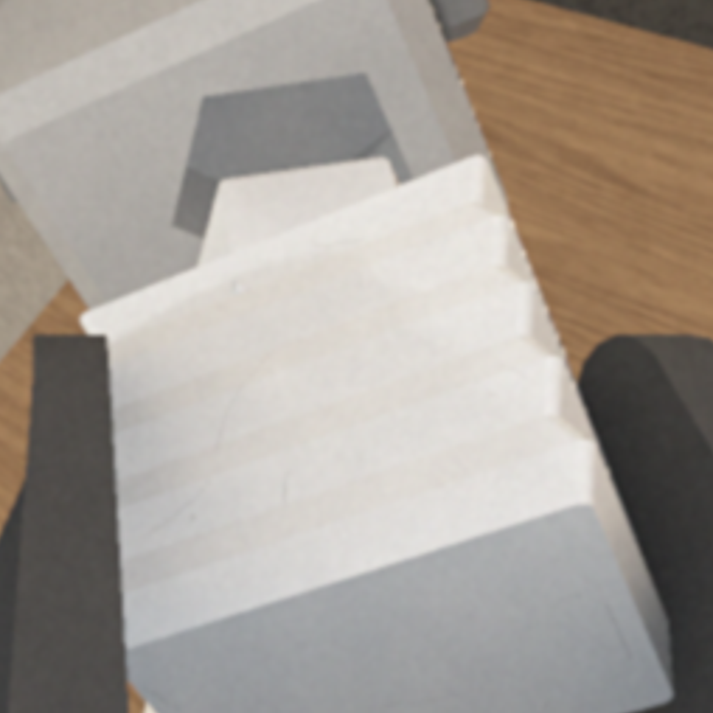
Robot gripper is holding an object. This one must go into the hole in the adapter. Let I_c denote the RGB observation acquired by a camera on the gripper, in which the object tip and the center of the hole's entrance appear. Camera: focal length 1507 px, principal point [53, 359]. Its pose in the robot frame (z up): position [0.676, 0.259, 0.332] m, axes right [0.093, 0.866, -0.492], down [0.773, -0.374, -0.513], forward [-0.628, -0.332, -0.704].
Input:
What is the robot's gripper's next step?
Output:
It's lined up and straight, so guide it straight in.
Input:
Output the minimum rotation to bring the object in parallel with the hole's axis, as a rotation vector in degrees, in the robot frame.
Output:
[0, 0, 0]
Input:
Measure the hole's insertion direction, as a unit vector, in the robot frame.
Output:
[-0.98, 0.00, -0.19]
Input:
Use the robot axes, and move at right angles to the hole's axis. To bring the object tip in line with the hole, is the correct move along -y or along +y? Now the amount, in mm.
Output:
0 mm
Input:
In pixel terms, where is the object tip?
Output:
[308, 253]
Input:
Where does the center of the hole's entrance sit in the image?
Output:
[291, 176]
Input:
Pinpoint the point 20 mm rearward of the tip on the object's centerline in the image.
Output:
[350, 456]
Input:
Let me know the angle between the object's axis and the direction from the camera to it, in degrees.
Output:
38.6
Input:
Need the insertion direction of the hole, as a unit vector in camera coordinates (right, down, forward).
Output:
[0.00, -0.66, 0.75]
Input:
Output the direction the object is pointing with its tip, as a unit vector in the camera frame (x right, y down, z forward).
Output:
[0.00, -0.66, 0.75]
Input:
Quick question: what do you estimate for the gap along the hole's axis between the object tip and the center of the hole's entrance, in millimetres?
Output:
10
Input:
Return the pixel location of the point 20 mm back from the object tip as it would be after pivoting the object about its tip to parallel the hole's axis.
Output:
[350, 456]
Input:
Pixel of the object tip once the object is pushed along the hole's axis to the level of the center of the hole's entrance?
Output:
[292, 173]
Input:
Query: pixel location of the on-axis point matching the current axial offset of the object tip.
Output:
[307, 256]
